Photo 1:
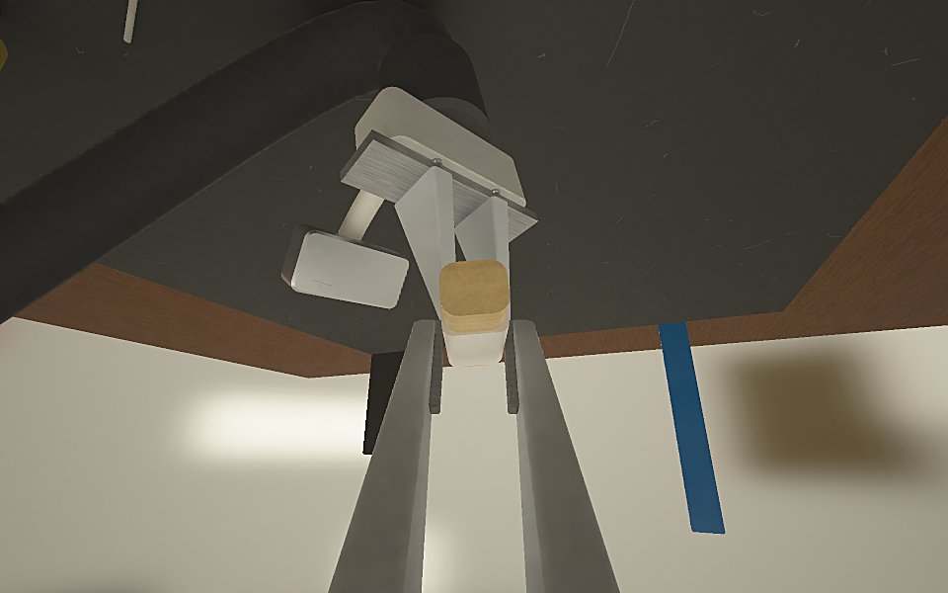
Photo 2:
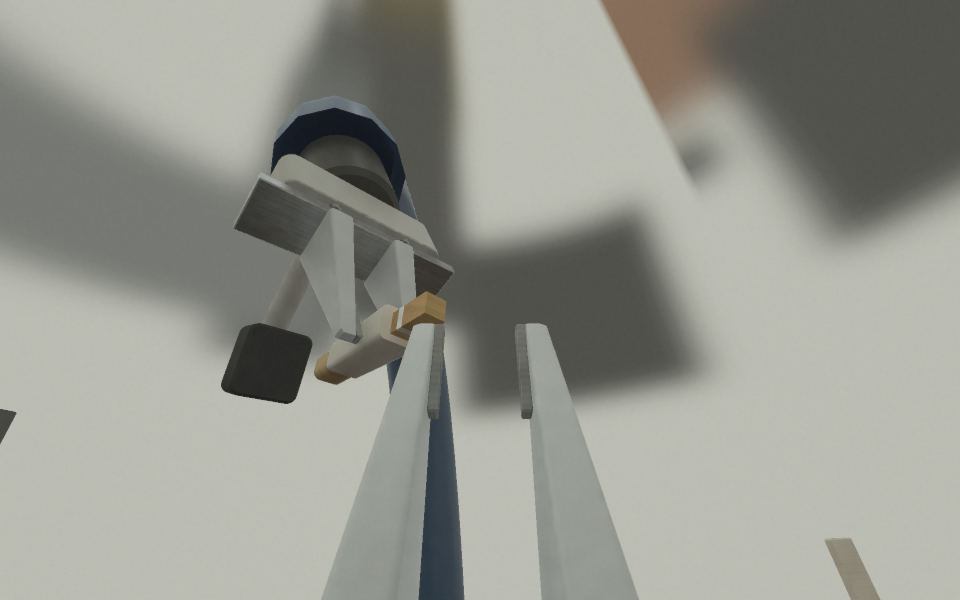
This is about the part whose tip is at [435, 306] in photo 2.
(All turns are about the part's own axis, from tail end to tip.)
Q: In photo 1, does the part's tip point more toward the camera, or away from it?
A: away
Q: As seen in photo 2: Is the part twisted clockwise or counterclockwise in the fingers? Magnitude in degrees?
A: 4.7° clockwise
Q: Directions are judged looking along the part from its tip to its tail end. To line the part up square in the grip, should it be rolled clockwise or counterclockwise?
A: counterclockwise
